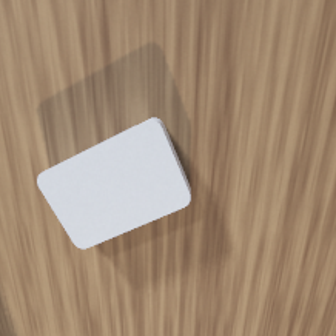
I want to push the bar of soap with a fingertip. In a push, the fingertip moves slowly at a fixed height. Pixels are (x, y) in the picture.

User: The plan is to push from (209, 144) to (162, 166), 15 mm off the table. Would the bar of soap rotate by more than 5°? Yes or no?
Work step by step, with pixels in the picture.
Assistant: In the picture, it goes mostly left.
The center of mass is at (117, 185).
The push's line passes through the center of mass.
Pushing left, through the center of mass, slides it with almost no turn.
Answer: No
